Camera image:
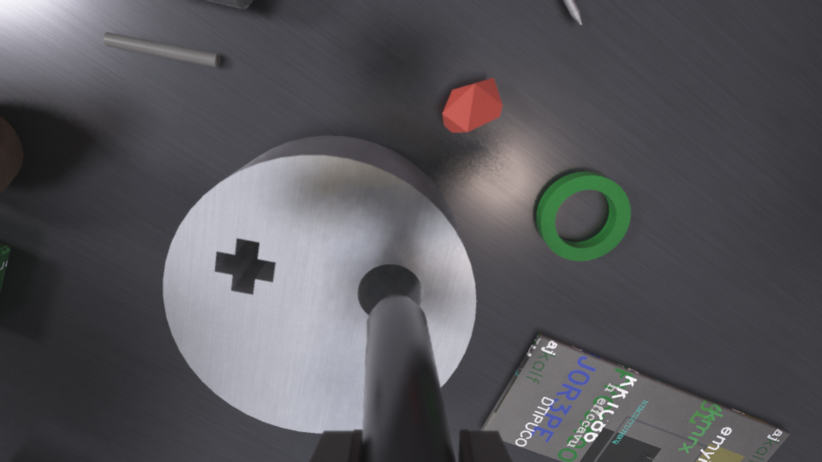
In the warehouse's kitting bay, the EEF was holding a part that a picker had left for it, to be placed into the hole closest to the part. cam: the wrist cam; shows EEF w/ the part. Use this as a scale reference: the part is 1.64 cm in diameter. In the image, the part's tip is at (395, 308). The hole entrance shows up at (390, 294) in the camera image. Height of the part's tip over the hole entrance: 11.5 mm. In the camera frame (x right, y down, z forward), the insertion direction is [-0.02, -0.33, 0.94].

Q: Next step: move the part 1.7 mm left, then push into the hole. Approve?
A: Not yet. Tilt the part's rear end 3 deg left, pivoting on its leading end. Then make that move, and push it straight in.
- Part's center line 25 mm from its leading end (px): (399, 356)
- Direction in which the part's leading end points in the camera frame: [-0.07, -0.31, 0.95]
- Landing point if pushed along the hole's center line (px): (395, 290)
